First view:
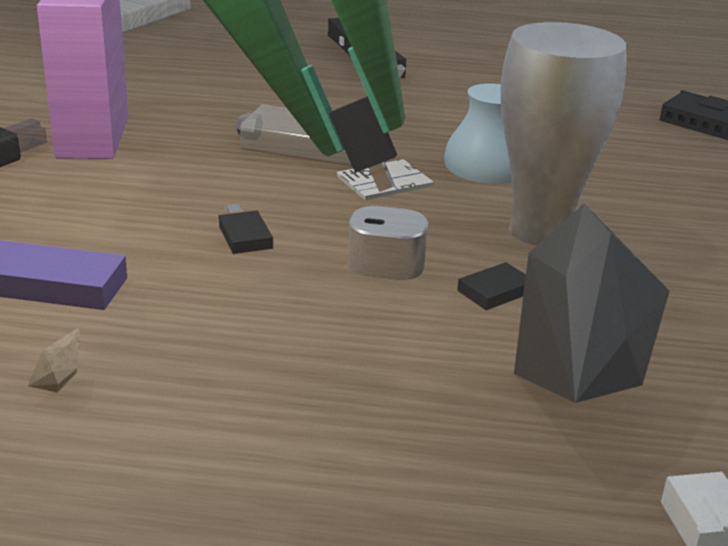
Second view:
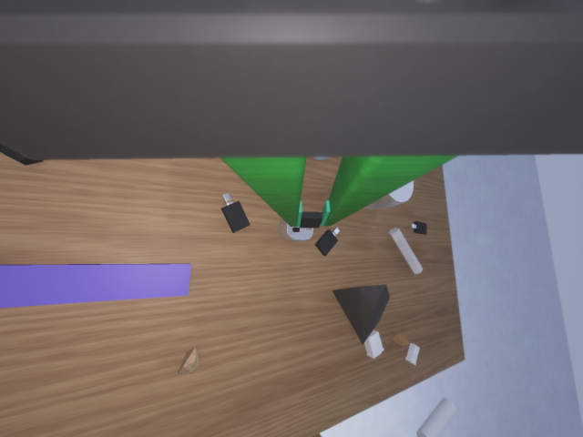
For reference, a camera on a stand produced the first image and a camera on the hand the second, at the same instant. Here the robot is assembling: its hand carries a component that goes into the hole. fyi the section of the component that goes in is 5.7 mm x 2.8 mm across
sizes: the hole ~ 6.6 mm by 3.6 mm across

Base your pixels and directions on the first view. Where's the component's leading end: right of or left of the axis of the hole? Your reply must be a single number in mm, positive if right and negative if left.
4
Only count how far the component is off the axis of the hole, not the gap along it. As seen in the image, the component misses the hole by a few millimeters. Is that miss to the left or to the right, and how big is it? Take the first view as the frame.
To the right, 4 mm
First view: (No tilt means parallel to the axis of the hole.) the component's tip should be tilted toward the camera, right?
no
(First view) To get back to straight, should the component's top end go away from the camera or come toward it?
Toward
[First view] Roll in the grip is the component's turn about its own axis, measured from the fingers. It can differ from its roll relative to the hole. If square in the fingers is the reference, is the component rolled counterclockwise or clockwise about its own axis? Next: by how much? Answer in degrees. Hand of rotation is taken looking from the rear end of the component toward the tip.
Can't tell exactly from this view: probably between 9.0 deg clockwise and 18.0 deg counterclockwise. I'd look again from closer, or from another side.
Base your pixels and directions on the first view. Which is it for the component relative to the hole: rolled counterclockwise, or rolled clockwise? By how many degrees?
Hard to tell from this view: probably between 12.0 deg clockwise and 16.0 deg counterclockwise. A closer look or another angle would help.
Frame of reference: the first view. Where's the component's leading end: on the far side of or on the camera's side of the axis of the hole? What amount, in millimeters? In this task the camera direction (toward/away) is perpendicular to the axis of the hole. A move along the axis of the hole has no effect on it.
0 mm
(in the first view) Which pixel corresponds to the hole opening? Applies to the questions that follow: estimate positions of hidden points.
(374, 221)
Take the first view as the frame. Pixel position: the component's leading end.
(387, 188)
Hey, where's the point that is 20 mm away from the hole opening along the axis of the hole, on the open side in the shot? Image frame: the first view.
(377, 168)
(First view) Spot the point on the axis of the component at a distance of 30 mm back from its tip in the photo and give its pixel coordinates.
(351, 106)
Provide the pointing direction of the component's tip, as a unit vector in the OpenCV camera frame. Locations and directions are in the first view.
[0.40, 0.89, 0.22]
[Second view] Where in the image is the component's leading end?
(308, 228)
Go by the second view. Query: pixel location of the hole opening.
(296, 229)
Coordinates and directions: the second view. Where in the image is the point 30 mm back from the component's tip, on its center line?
(311, 215)
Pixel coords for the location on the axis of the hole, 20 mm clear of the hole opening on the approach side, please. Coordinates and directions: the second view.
(309, 227)
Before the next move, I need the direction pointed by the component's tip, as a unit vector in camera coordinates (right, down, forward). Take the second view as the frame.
[-0.01, 0.34, 0.94]
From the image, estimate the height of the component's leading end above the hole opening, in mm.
13 mm
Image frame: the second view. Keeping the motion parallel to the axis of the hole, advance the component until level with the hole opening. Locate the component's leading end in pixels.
(299, 230)
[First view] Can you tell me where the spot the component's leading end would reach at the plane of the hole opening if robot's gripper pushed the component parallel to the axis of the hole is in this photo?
(385, 222)
